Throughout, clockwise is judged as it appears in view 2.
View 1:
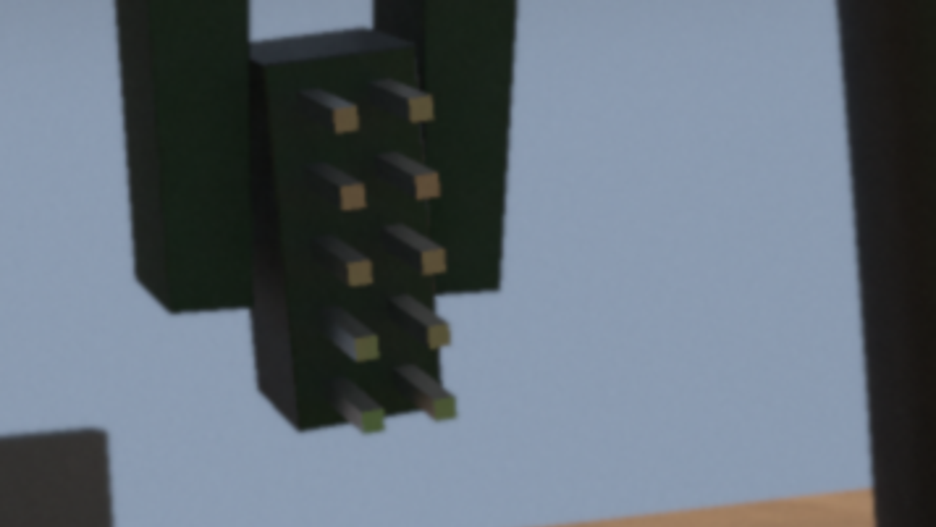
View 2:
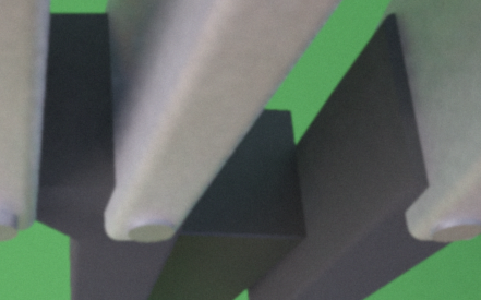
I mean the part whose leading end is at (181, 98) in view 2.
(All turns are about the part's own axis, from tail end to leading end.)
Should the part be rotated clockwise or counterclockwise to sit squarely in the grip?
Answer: counterclockwise
